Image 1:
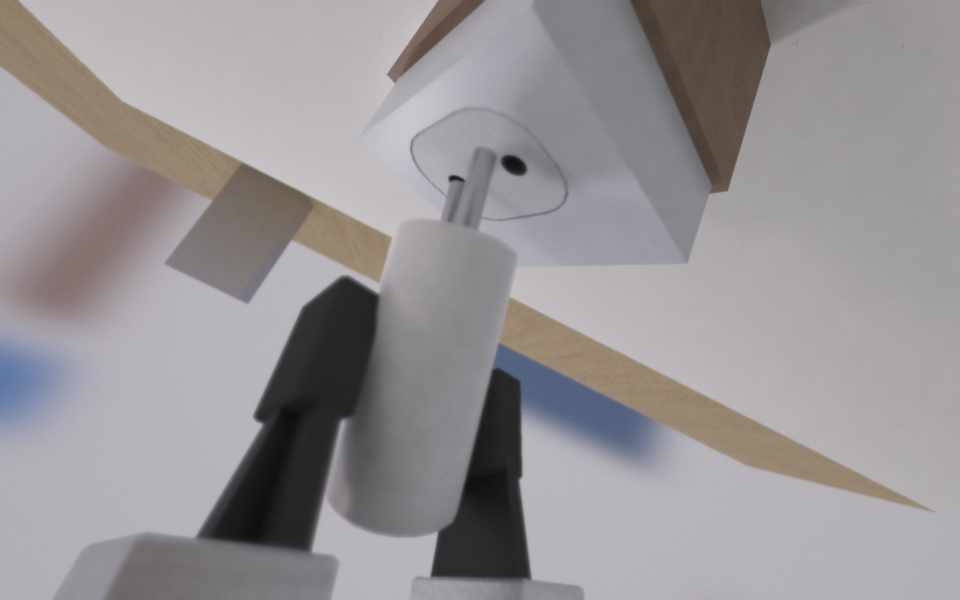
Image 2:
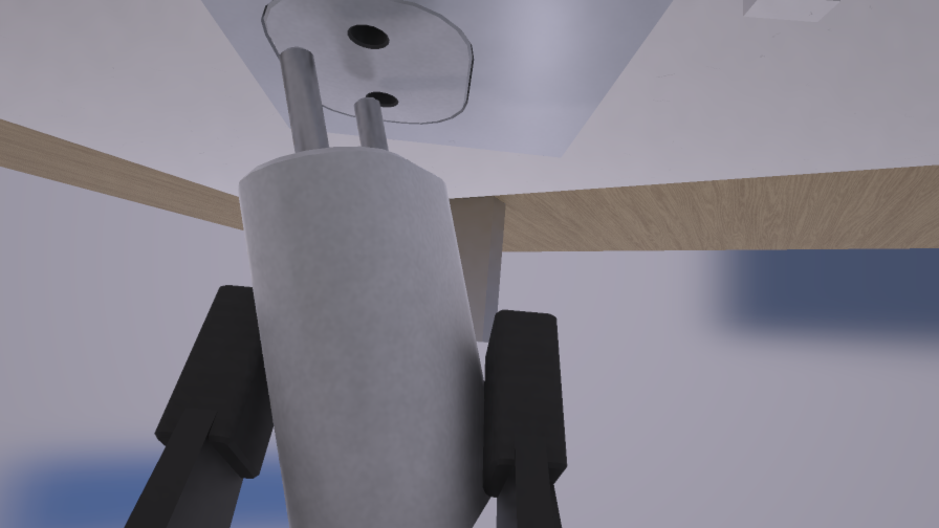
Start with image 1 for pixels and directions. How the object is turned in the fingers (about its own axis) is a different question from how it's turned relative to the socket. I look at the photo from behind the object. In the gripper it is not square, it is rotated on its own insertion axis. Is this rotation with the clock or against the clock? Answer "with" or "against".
against
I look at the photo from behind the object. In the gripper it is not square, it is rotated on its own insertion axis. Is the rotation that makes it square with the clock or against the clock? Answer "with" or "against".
with
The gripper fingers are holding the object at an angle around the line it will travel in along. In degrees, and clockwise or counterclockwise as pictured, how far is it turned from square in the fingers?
20 degrees, counterclockwise
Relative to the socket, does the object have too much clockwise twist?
No.
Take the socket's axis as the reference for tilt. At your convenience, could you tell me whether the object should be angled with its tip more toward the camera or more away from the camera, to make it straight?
Away
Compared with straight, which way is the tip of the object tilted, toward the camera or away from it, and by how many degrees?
Toward the camera, 9°
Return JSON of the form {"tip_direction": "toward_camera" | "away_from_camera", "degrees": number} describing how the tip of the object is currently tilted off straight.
{"tip_direction": "toward_camera", "degrees": 9}
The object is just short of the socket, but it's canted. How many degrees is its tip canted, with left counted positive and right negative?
+13°
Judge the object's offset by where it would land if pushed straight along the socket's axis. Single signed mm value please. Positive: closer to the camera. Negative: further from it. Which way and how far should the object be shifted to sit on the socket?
-5.7
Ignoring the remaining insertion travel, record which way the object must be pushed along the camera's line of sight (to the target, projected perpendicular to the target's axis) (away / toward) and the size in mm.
Away, 5.7 mm
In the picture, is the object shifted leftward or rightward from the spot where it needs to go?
It's shifted leftward.
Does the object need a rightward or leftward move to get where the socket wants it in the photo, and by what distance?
Rightward, 2.9 mm
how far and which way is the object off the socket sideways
2.9 mm left
